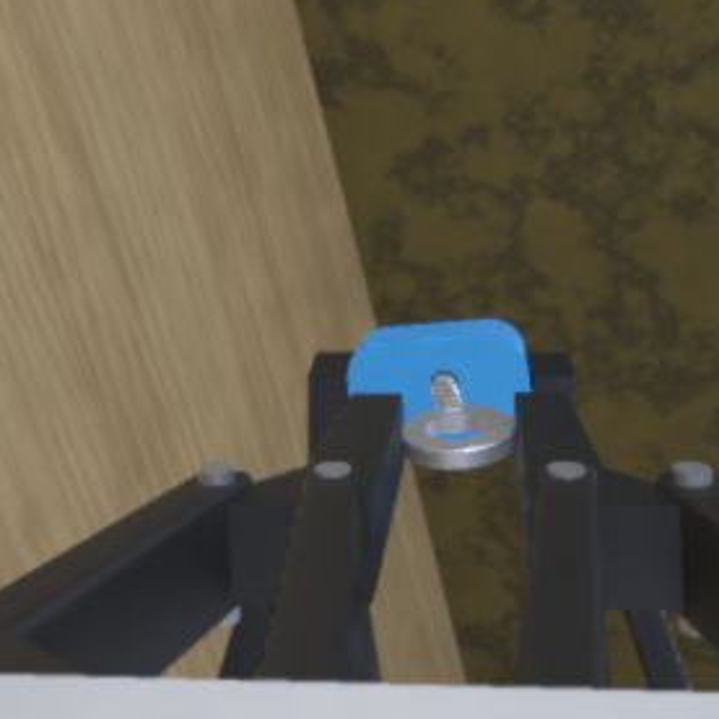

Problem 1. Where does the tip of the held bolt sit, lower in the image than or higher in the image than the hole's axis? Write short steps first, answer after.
Tip at [443, 386], hole at [444, 384]
Gap along the axis ≈ 15.4 mm
Pushed straight in, it lands at [446, 366]
Its miss has a component of 18.1 px toward the top of the picture
Scale that way ≈ 4.85 px/mm
Offset = 18.1 / 4.85 = 3.7 mm
=> higher
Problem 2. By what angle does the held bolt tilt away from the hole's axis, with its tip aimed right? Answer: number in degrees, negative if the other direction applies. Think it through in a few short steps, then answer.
Tip at [443, 386]
30 mm back along its center line: [463, 450]
If it were straight, that would be at [436, 436]
The difference has a component of 26.3 px right
At about 6.27 px/mm, that's 26.3 / 6.27 = 4.2 mm
Its tail end leans asin(4.2 / 30) = 8° that way, so its tip points left
=> -8
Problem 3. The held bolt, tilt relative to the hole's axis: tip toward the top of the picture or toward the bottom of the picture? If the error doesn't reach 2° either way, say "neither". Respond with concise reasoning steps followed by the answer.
Tip at [443, 386]
30 mm back along its center line: [463, 450]
If it were straight, that would be at [436, 436]
The difference has a component of 14.3 px toward the bottom of the picture
At about 6.22 px/mm, that's 14.3 / 6.22 = 2.3 mm
Its tail end leans asin(2.3 / 30) = 4° that way, so its tip points toward the top of the picture
=> up
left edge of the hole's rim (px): [430, 384]
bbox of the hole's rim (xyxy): [430, 370, 458, 398]
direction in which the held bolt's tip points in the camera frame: [-0.03, -0.09, 1.00]
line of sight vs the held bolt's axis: 20°
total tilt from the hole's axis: 9°
